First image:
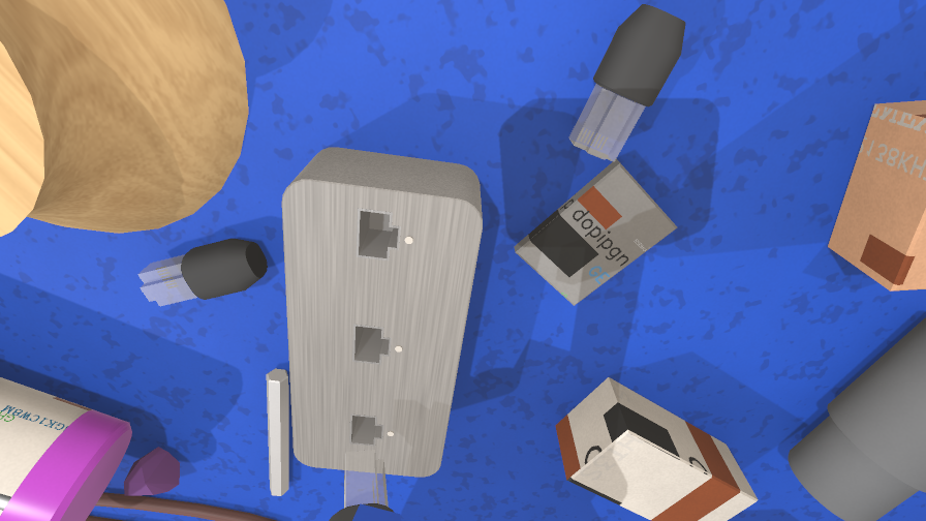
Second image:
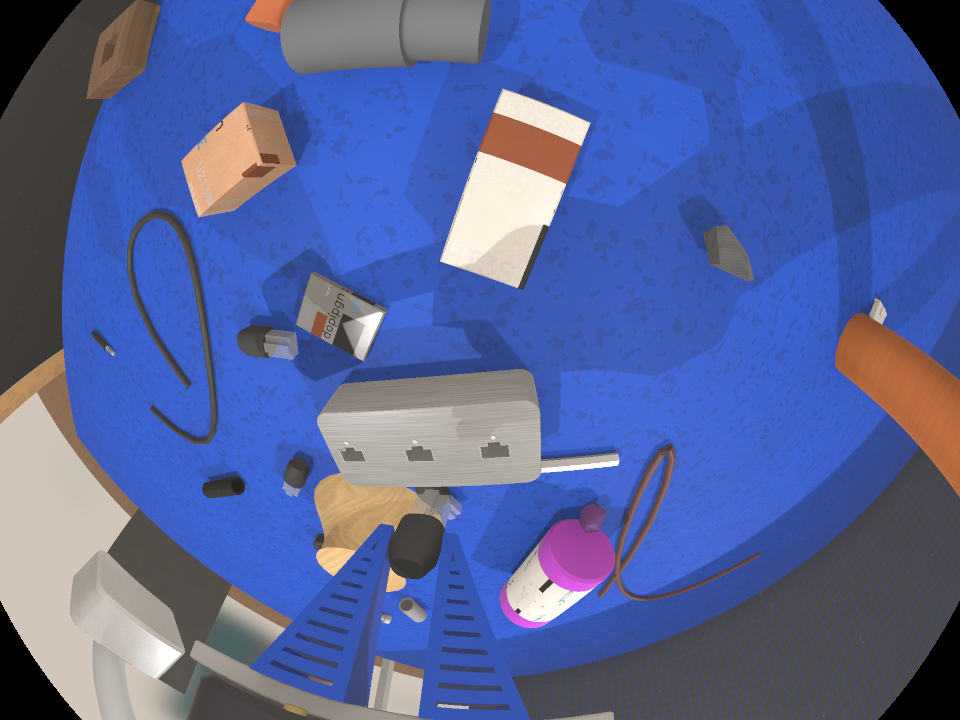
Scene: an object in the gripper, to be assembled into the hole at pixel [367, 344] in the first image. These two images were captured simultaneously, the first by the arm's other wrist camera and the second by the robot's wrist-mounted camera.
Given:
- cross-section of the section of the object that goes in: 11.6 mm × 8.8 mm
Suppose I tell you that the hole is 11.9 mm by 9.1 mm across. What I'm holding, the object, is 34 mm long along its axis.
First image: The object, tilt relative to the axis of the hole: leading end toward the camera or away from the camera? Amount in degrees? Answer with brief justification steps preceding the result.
Leading end at (359, 468)
10 mm back along its center line: (360, 506)
If it were straight, that would be at (350, 508)
The difference has a component of 3.0 px toward the camera
At about 2.89 px/mm, that's 3.0 / 2.89 = 1.0 mm
Its back end leans asin(1.0 / 10) = 6° that way, so its leading end points away from the camera
Answer: Away, 6 deg
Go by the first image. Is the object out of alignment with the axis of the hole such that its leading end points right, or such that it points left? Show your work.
Leading end at (359, 468)
10 mm back along its center line: (360, 506)
If it were straight, that would be at (350, 508)
The difference has a component of 9.4 px right
At about 4.69 px/mm, that's 9.4 / 4.69 = 2.0 mm
Its back end leans asin(2.0 / 10) = 12° that way, so its leading end points left
Answer: Left
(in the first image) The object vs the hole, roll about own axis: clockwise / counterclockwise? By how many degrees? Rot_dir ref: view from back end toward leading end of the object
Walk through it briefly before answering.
Across its leading end, its midline runs from (339, 469) to (378, 466)
Matched to the hole, that would run from (339, 469) to (378, 466)
So it's rolled about 0°
Answer: 0 deg
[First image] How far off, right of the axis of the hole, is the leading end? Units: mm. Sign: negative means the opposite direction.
5.3
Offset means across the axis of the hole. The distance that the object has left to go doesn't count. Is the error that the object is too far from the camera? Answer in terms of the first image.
Yes
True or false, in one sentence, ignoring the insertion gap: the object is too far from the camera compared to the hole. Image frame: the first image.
True, it is too far from the camera.
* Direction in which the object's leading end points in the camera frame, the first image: [-0.22, -0.44, 0.87]
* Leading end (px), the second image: (434, 501)
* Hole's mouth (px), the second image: (419, 455)
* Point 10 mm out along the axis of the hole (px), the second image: (415, 471)
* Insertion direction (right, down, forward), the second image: [0.04, -0.46, 0.89]
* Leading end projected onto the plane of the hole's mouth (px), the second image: (444, 448)
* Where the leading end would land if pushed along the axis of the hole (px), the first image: (378, 379)
